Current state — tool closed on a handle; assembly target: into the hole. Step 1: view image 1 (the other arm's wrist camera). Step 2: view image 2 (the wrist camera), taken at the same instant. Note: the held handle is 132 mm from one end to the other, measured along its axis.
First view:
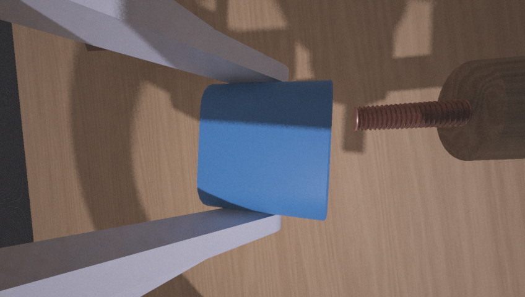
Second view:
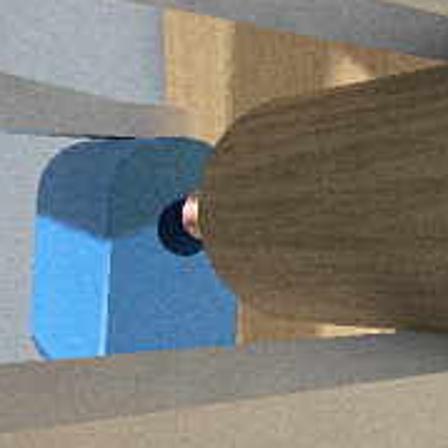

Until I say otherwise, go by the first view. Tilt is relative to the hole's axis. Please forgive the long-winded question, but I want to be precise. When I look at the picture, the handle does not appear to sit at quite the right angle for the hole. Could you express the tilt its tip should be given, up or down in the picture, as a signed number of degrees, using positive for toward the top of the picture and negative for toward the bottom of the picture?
+4°

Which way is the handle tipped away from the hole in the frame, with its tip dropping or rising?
dropping

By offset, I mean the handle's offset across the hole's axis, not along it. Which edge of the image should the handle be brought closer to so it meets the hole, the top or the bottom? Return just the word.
bottom

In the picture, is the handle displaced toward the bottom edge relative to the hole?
No

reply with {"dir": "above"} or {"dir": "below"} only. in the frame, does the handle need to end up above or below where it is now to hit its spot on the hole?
{"dir": "below"}
